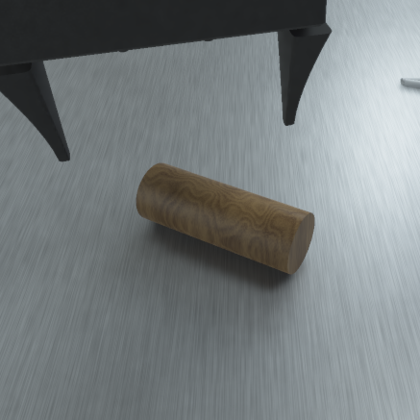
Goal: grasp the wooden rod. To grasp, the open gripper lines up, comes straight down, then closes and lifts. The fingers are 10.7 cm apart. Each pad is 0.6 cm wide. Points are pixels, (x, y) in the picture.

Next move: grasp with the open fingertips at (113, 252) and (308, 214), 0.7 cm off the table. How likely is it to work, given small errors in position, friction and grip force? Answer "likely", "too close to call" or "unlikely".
unlikely
